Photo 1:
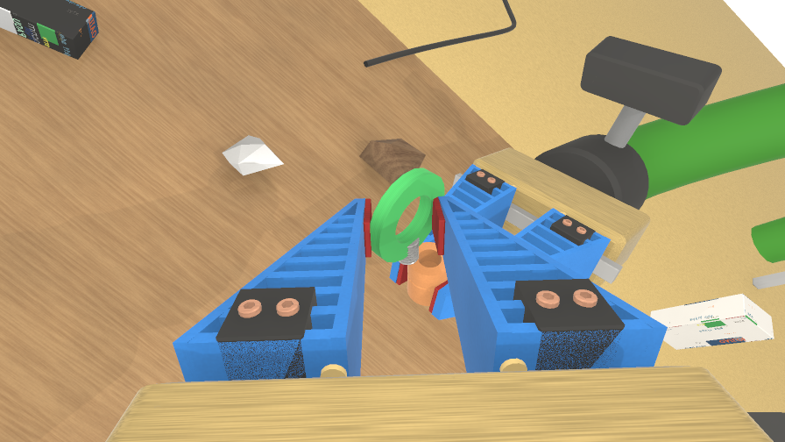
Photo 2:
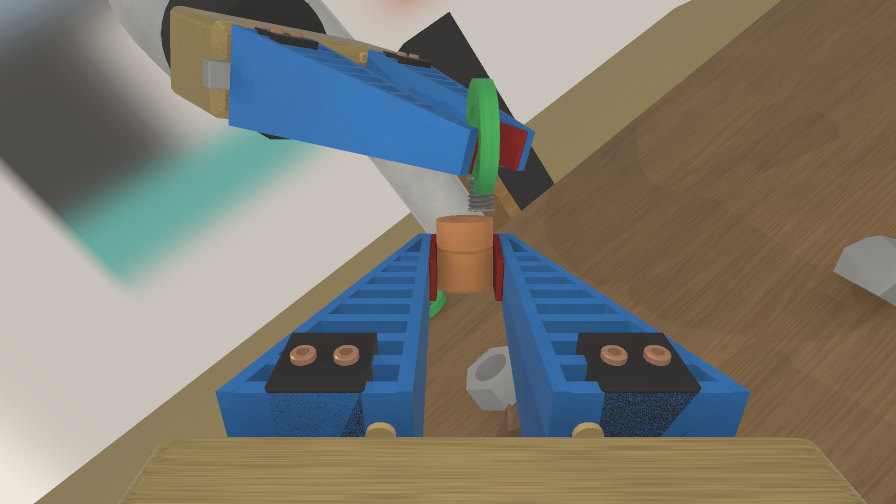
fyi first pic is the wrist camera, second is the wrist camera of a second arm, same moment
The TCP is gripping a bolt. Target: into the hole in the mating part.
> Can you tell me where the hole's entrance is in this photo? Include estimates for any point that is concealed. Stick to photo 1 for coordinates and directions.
[429, 258]

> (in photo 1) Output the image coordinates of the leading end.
[407, 256]

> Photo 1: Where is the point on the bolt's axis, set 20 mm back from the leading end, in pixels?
[408, 224]

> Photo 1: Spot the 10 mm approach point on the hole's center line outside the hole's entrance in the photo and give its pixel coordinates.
[430, 243]

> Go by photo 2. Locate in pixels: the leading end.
[481, 210]

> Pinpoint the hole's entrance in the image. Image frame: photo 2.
[464, 218]

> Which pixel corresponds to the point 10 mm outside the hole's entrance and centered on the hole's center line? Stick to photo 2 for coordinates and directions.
[464, 189]

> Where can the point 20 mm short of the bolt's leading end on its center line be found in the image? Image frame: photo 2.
[481, 153]

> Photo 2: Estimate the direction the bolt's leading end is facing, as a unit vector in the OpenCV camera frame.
[0.02, 0.98, 0.21]

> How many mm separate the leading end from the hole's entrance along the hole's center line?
2 mm

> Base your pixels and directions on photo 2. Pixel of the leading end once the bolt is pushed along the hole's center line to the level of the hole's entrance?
[481, 215]

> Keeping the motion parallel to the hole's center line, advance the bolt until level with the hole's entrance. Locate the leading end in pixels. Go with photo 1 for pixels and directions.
[407, 259]

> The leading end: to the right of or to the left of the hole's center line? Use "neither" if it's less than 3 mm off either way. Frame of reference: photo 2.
right

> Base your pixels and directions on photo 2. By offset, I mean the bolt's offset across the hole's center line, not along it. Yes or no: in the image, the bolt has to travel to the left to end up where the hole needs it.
Yes

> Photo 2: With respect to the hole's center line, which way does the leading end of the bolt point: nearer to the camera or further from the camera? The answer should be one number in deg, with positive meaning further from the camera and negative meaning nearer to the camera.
0.0

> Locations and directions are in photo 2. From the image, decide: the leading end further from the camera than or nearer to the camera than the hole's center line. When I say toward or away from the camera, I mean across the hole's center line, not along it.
further

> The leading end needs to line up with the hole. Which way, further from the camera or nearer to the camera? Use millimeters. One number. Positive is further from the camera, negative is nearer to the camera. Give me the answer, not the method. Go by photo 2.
-8

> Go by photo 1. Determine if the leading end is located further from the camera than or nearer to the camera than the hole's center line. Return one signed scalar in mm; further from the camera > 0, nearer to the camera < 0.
-1
